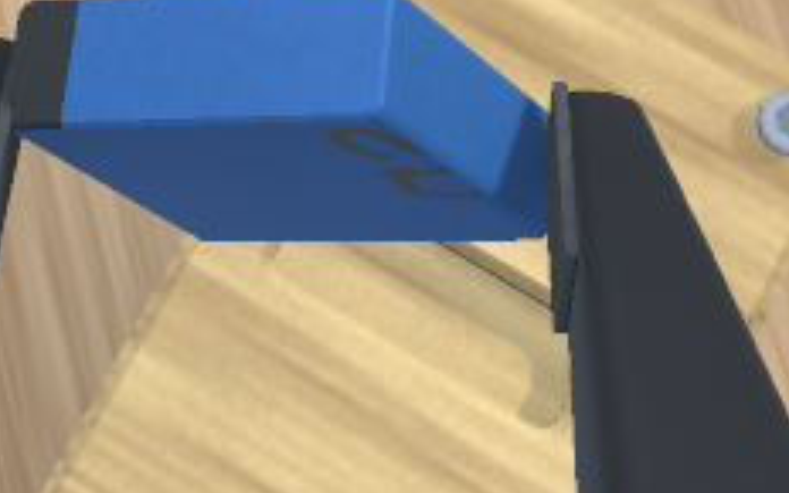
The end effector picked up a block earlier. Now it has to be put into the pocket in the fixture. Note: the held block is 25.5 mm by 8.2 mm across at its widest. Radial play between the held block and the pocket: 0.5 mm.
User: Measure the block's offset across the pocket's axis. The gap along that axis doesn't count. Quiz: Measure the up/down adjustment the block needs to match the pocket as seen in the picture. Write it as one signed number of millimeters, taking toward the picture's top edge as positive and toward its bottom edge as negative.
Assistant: -3.8 mm
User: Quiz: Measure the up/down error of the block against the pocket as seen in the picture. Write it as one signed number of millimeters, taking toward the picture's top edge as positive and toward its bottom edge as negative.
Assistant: +3.8 mm
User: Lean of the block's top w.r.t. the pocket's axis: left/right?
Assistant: Left
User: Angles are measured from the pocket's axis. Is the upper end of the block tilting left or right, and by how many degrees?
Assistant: Left, 28 degrees
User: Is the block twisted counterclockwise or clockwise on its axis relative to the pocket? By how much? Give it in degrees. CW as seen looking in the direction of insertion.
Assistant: Counterclockwise, 25°
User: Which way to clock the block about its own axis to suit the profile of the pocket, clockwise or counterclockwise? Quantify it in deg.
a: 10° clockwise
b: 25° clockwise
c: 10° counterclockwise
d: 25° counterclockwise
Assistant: b
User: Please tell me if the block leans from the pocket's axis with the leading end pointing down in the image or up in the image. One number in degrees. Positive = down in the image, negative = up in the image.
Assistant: 11
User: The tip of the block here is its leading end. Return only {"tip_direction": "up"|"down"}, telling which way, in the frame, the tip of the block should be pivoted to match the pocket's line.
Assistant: {"tip_direction": "up"}
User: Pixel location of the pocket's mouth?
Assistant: [433, 300]
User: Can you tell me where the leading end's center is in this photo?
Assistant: [372, 179]
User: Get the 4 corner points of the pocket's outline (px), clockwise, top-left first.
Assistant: [320, 170], [602, 334], [550, 436], [267, 267]
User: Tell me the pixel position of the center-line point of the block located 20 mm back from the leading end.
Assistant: [225, 79]
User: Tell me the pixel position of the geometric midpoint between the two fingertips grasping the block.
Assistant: [286, 95]
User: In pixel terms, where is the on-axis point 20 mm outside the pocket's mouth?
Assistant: [450, 281]
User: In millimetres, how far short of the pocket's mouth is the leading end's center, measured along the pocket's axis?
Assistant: Unclear from nearly end-on: about 35 to 59 mm. A look from the side would settle it.
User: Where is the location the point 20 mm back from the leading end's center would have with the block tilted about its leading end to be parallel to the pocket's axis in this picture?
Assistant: [387, 139]
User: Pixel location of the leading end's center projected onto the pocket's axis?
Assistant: [487, 240]
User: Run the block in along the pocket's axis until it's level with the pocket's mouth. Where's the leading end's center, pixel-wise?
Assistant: [345, 253]
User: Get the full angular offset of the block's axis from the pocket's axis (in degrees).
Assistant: 30°
